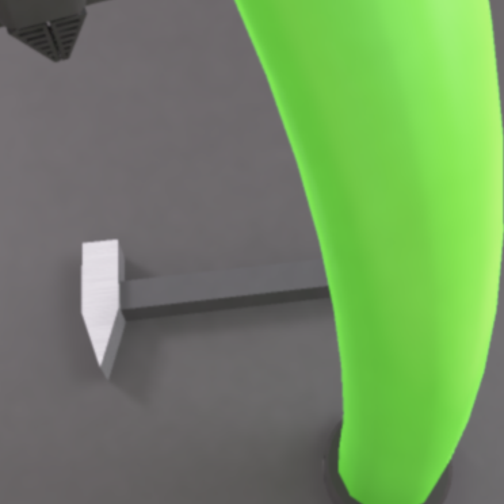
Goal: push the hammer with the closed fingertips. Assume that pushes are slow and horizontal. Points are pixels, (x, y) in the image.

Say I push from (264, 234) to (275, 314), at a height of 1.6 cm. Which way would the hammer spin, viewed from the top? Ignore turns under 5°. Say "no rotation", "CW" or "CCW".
CW
